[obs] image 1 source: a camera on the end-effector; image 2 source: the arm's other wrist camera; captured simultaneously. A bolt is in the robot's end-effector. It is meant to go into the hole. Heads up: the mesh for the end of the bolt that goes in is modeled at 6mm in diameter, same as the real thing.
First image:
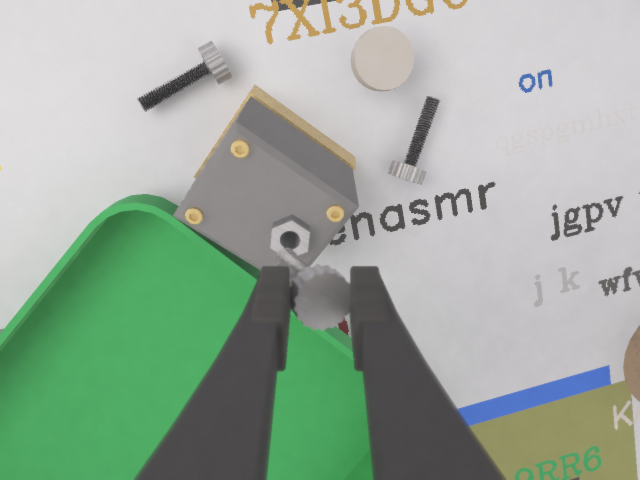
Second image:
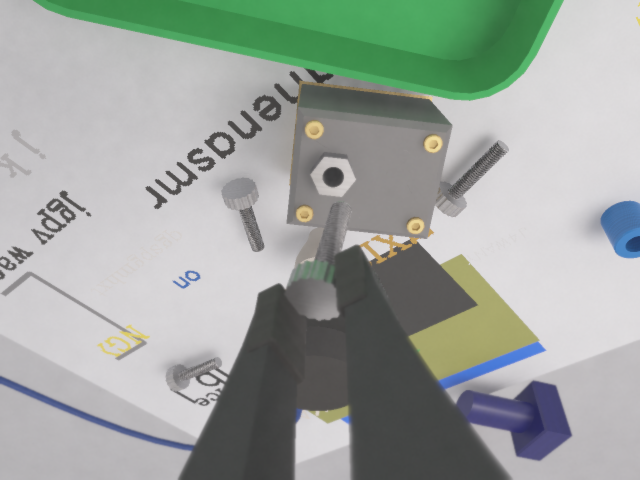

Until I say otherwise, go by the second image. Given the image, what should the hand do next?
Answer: Tilt the bolt's tail end 13.5 degrees to the right and 15.8 degrees toward the viewer, pivoting on its tip. Move the bolt 1.6 mm to the left and 2.9 mm toward the viewer. Then slide it straight in.
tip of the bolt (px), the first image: (285,257)
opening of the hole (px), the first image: (290,240)
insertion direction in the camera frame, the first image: [0.00, -0.43, 0.90]
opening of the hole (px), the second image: (333,177)
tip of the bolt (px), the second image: (341,209)
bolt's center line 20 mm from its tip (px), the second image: (326,259)
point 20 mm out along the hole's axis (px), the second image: (334,201)
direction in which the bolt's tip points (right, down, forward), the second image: [0.21, -0.66, 0.72]
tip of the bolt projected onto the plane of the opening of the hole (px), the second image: (339,185)
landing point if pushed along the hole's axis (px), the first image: (288,230)

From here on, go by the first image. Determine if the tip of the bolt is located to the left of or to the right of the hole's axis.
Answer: left

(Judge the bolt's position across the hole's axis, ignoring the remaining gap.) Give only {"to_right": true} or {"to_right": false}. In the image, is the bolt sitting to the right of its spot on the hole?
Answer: {"to_right": false}
